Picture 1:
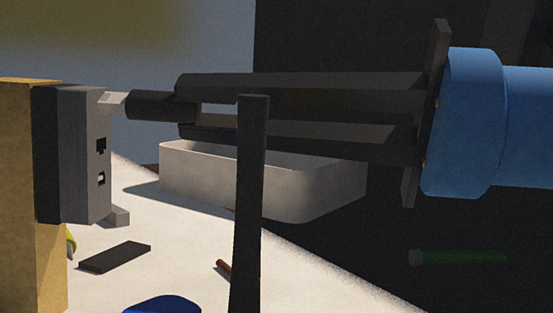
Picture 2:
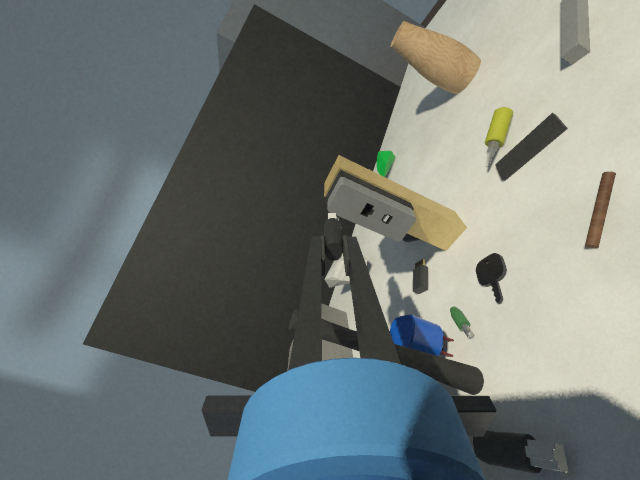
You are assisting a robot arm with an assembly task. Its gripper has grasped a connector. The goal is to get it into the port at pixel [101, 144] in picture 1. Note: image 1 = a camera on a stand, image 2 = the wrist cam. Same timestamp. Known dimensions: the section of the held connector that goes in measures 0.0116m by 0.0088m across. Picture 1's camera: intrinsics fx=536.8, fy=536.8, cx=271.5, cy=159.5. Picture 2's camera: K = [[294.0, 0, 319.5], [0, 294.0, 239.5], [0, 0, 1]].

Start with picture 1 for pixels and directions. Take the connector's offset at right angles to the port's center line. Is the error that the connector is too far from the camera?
No

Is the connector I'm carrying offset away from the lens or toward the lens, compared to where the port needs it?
It's offset toward the lens.

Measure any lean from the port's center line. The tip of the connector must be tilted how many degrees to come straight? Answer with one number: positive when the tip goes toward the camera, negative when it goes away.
-4°

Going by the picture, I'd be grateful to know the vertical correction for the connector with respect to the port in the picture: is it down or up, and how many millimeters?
Down, 22 mm

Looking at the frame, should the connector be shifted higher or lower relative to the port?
Lower

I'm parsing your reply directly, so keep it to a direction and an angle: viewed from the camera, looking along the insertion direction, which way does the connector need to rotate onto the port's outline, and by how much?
clockwise 25°

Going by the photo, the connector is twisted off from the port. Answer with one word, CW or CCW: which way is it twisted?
CCW
